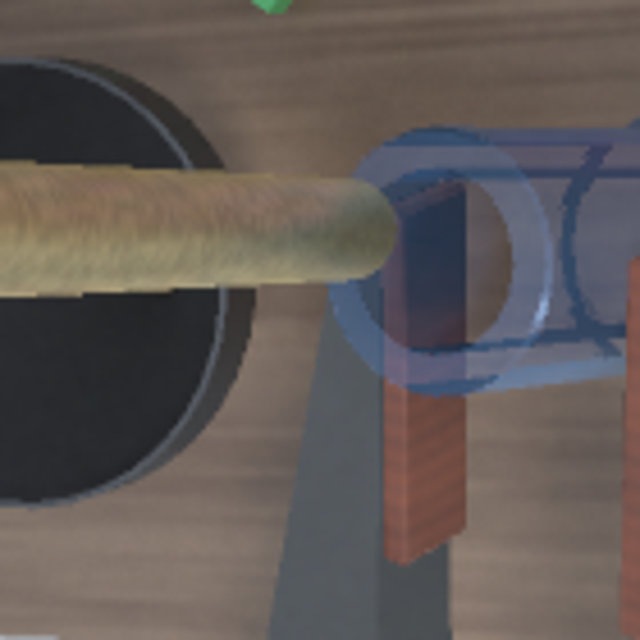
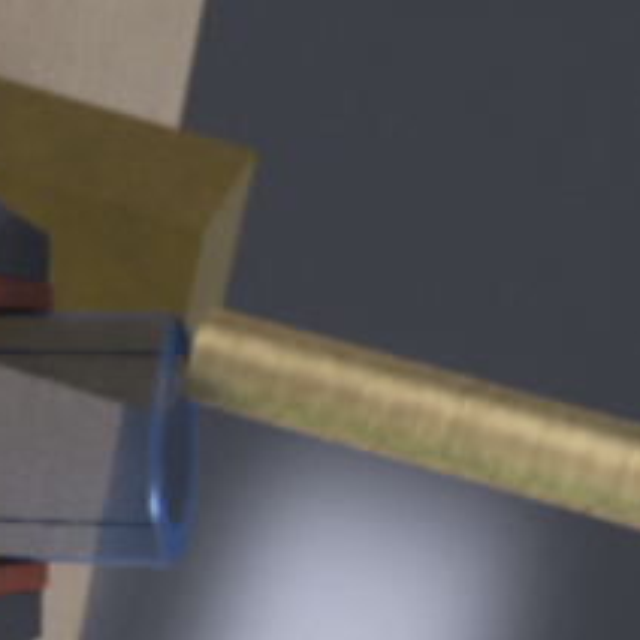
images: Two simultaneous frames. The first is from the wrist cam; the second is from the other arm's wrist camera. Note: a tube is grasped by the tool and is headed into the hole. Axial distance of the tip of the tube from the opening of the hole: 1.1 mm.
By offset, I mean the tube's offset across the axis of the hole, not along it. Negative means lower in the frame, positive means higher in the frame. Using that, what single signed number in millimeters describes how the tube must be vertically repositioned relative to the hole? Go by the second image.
-7 mm

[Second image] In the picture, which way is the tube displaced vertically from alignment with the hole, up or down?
Up

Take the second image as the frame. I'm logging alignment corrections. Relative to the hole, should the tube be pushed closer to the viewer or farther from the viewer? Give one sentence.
It should be pushed closer to the viewer.

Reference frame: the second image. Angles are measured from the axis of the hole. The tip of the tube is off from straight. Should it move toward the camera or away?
away

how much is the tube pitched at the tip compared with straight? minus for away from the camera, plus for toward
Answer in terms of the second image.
+4°

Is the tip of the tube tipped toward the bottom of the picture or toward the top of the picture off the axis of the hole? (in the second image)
up

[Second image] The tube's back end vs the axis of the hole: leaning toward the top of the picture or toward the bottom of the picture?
down
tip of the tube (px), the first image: (348, 229)
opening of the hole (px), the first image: (432, 261)
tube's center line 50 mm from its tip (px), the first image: (45, 229)
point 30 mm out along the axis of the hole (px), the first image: (169, 275)
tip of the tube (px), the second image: (196, 352)
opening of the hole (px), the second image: (177, 440)
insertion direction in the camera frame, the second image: [-0.97, -0.03, 0.23]
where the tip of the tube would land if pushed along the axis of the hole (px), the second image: (182, 351)
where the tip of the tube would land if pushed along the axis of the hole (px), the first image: (357, 228)

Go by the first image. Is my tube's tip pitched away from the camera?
Yes.

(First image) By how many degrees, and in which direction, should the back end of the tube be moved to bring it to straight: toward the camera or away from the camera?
15°, away from the camera
